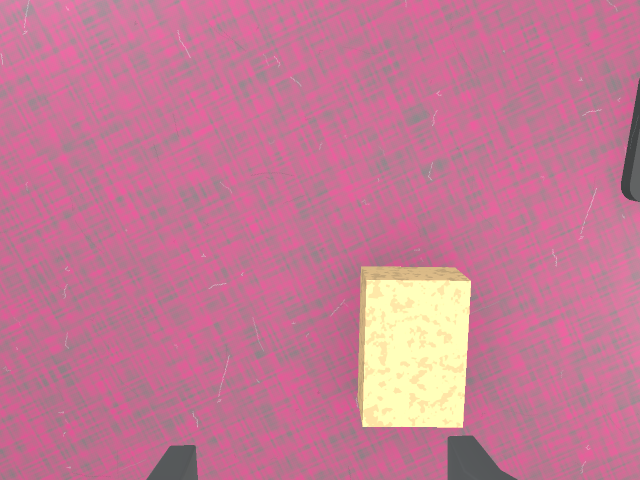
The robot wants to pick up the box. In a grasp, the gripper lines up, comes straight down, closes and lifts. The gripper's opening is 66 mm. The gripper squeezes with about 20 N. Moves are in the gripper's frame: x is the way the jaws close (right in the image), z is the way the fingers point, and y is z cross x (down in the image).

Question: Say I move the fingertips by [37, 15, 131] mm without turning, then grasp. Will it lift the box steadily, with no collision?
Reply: Yes
